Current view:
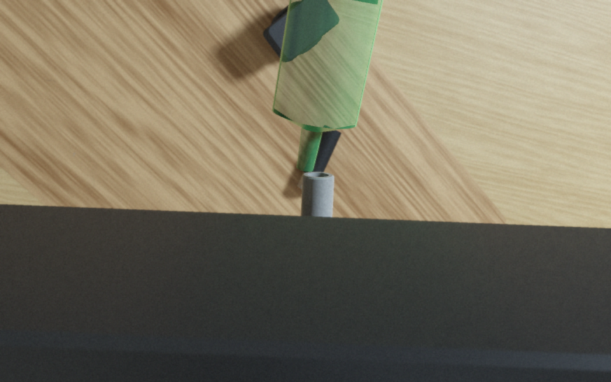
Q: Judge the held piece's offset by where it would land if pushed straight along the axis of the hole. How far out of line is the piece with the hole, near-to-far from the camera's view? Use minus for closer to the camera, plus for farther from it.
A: -4.6 mm
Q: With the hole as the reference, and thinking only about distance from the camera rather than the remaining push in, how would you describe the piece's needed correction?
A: Further from the camera
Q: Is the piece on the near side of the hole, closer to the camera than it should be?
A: Yes
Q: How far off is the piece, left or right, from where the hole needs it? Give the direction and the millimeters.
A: 3.4 mm left
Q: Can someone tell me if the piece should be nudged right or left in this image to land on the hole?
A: It should be nudged right.
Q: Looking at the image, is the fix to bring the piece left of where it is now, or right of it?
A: The fix is to bring it right.
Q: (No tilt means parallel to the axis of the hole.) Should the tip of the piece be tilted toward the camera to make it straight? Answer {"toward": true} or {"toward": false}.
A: {"toward": true}
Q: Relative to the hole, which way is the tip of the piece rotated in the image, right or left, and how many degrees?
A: Left, 8 degrees
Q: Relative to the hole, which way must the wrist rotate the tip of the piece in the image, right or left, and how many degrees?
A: Right, 8 degrees
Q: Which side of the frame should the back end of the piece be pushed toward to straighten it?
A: Left
